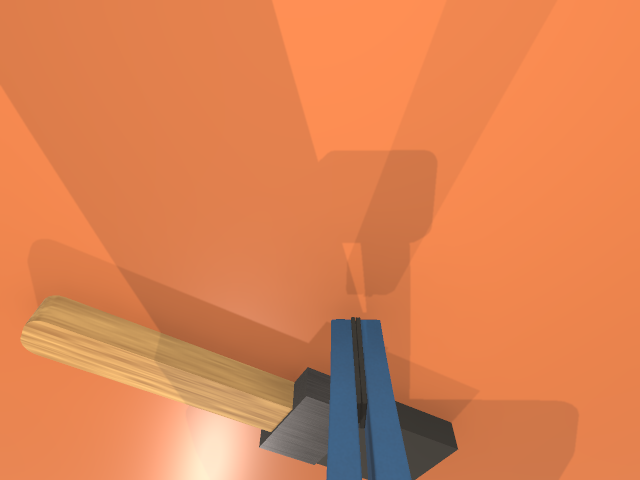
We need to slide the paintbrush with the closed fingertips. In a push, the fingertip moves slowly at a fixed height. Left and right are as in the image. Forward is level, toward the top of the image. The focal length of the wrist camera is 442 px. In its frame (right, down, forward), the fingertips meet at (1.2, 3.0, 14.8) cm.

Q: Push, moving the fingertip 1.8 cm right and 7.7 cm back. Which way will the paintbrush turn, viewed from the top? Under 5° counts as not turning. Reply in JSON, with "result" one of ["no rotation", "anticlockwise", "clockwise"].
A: {"result": "clockwise"}
